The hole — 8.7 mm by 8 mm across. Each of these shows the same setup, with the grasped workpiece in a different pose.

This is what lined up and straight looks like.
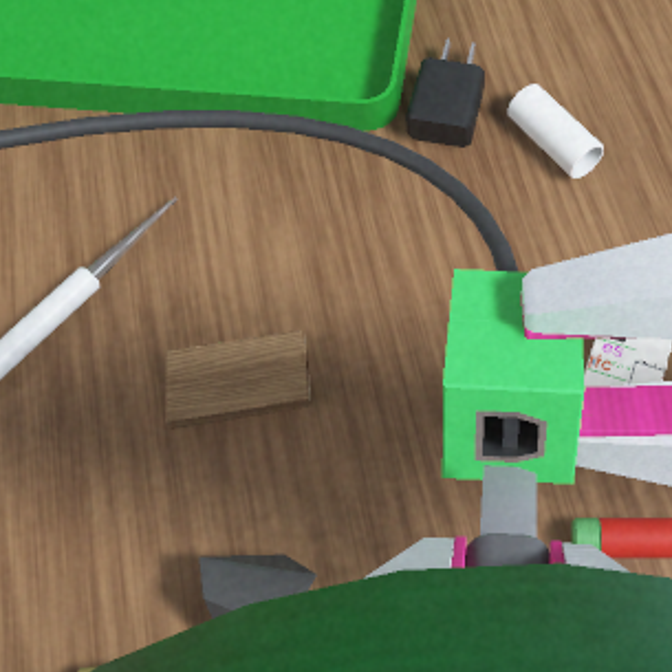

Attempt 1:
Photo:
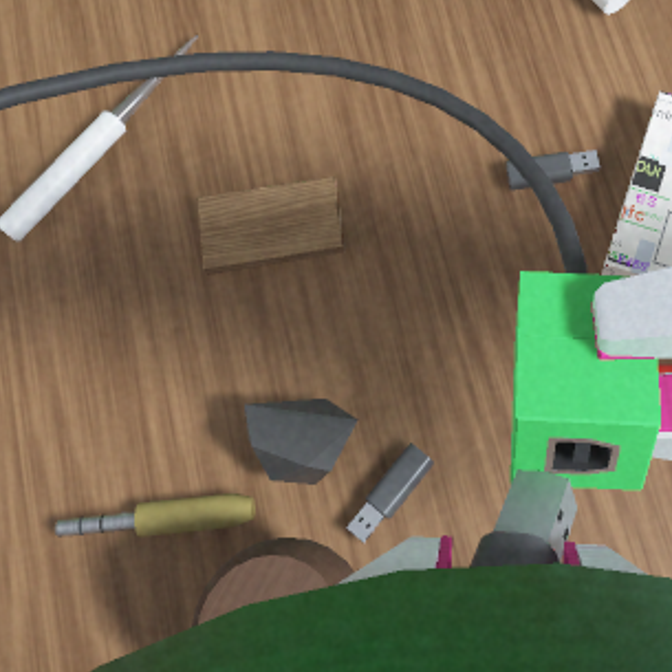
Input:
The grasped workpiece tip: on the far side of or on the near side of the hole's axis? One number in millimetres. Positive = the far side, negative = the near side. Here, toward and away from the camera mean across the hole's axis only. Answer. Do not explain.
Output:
-0.5

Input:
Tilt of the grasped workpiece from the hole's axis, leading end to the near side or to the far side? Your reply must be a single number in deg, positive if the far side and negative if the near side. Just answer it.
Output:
15
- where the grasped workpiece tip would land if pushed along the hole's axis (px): [549, 454]
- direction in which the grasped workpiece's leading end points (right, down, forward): [0.29, -0.54, 0.79]

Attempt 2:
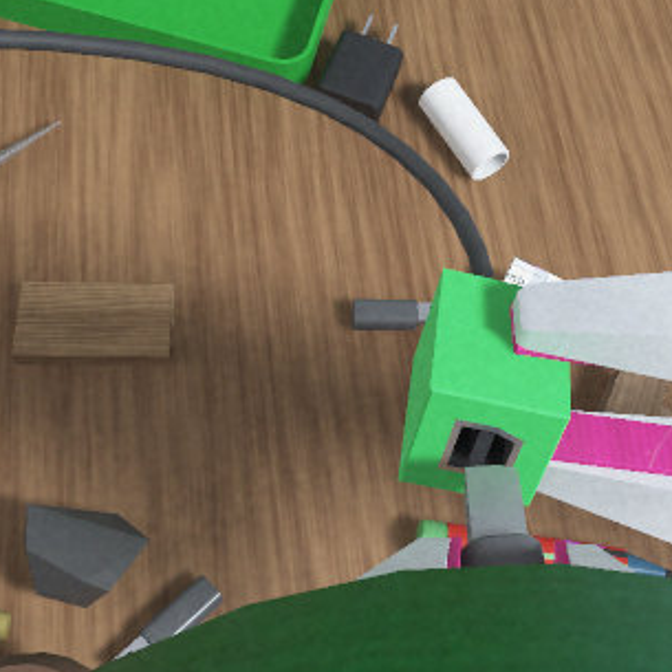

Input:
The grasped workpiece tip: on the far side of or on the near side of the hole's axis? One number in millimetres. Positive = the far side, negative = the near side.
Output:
1.5

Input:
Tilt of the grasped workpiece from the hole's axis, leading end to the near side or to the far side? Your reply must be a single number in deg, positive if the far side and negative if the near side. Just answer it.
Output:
-2
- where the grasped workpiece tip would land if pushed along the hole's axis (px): [491, 458]
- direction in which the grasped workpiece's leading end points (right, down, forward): [-0.12, -0.62, 0.78]

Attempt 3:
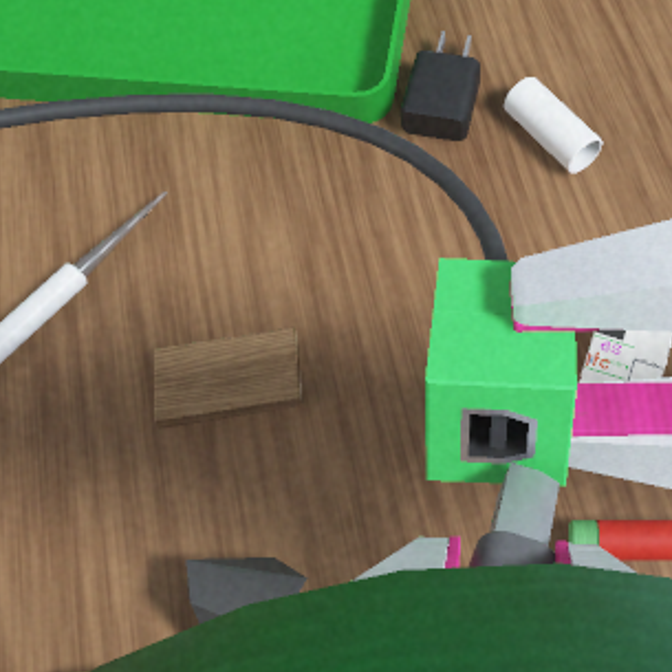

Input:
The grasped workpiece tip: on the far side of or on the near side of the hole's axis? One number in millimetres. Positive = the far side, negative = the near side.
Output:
8.1

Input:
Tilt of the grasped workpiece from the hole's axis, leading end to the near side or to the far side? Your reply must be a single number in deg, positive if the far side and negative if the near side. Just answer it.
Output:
0
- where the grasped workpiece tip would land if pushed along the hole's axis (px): [529, 476]
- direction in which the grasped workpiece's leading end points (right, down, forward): [0.18, -0.57, 0.80]

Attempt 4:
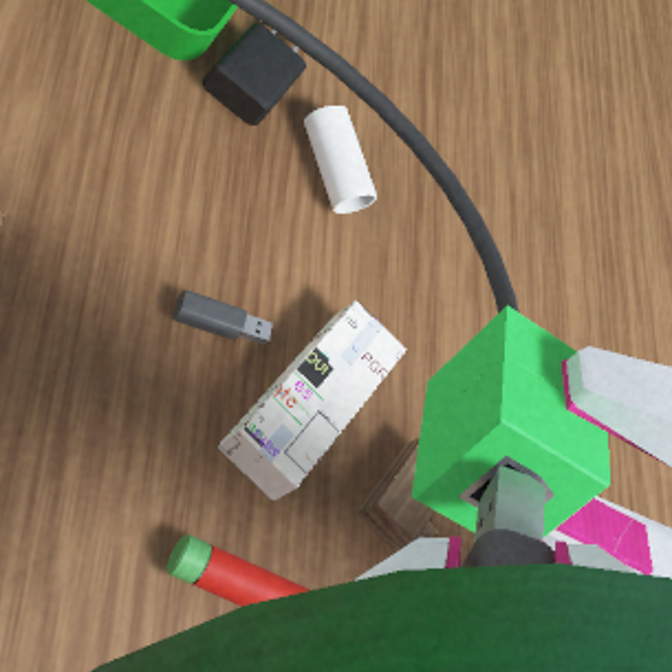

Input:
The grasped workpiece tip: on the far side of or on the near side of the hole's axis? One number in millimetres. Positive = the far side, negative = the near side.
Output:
-1.8

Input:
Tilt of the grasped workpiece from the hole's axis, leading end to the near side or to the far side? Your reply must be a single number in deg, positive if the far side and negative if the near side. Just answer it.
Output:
1
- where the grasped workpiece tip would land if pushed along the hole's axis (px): [513, 483]
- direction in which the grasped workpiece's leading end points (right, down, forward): [0.05, -0.50, 0.86]

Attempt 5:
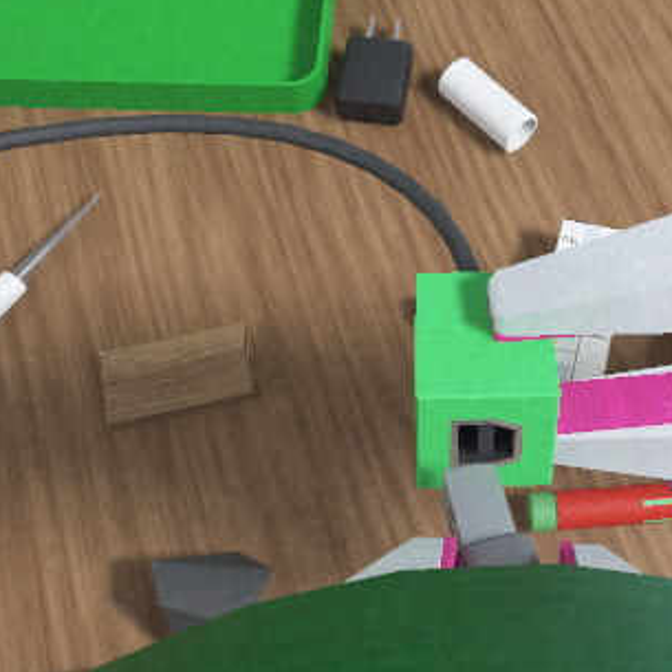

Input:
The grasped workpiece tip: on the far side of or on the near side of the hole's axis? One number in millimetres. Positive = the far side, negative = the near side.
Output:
0.2

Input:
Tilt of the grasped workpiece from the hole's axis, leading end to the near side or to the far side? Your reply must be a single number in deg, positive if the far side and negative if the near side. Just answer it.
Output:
-5
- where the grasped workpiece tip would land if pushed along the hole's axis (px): [466, 446]
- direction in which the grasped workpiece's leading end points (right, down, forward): [-0.28, -0.65, 0.70]

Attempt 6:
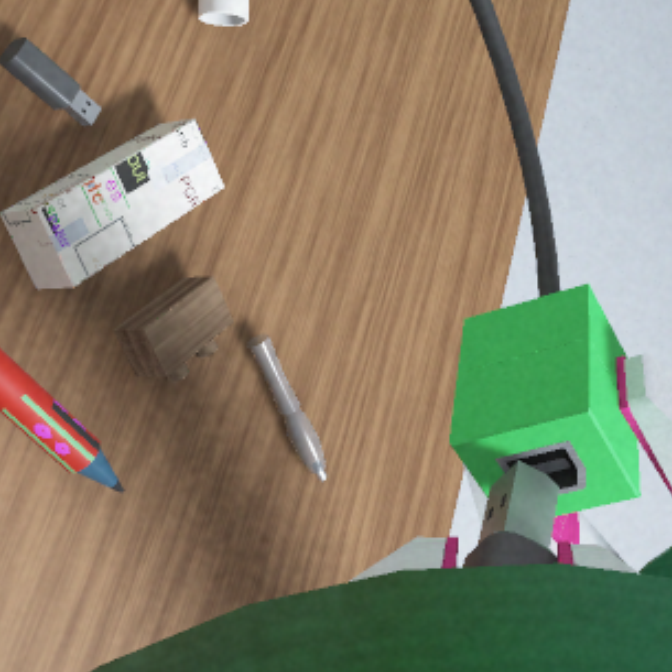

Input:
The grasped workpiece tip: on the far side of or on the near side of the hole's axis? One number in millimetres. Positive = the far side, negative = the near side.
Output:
1.8

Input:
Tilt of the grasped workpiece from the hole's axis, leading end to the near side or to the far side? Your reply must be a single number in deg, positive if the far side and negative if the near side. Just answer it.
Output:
-1
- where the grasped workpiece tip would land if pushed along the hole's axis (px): [527, 479]
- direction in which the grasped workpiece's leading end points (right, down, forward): [0.16, -0.59, 0.79]
